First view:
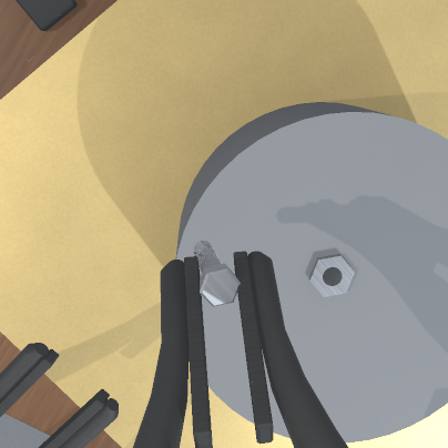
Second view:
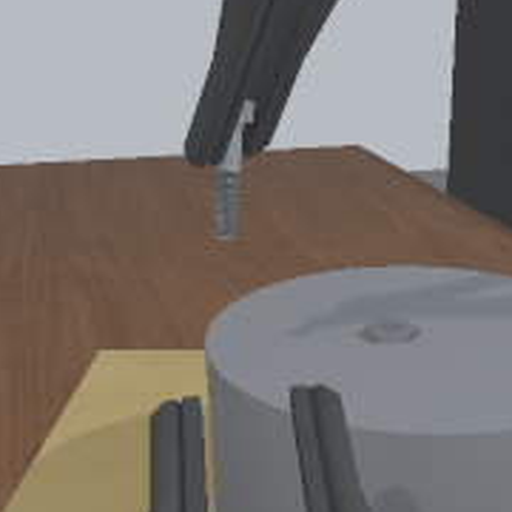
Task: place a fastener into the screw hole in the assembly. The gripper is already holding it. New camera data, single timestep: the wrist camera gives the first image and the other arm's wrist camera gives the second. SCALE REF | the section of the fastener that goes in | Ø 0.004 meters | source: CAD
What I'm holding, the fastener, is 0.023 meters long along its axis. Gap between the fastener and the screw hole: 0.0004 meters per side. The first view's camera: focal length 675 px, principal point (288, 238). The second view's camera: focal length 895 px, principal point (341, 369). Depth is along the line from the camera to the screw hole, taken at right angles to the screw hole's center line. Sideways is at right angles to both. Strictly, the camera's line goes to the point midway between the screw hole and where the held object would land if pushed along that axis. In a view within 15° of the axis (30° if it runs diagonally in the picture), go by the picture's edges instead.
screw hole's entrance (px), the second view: (391, 327)
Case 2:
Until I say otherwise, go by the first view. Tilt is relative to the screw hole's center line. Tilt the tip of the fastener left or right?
Right
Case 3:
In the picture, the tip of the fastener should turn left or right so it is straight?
right
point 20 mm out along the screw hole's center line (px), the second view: (394, 230)
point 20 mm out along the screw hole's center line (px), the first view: (350, 304)
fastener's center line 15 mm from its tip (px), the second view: (229, 148)
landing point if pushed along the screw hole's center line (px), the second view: (231, 358)
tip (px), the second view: (224, 236)
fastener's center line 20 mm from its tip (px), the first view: (217, 282)
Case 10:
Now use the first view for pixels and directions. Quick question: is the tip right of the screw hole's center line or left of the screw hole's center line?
left
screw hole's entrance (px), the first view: (332, 276)
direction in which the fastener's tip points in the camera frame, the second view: [-0.10, 0.93, 0.34]
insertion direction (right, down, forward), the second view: [0.00, 0.91, 0.41]
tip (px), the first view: (202, 249)
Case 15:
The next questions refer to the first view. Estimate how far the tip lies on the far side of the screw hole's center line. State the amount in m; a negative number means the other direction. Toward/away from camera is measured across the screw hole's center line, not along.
-0.024
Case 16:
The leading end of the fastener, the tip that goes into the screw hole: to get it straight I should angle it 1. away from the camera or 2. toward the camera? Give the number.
1
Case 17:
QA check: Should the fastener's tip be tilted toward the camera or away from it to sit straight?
The tip should be tilted 4° away from the camera.
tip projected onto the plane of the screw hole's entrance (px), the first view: (201, 223)
